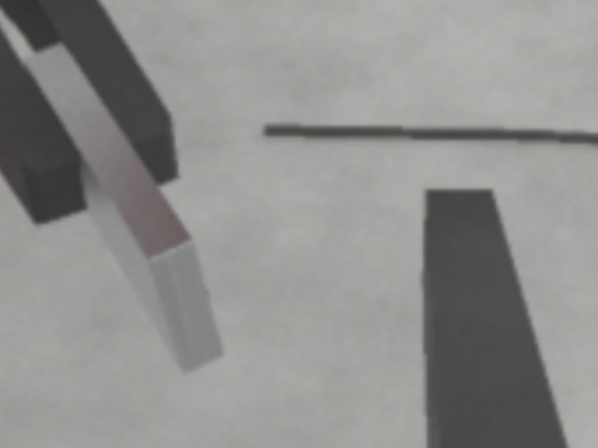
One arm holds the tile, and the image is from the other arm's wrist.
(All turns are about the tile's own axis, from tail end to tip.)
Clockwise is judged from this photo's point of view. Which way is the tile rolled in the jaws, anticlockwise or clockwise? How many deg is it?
Anticlockwise, 6°
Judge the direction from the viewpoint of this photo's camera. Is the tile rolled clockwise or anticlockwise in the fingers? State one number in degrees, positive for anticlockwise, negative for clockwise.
+6
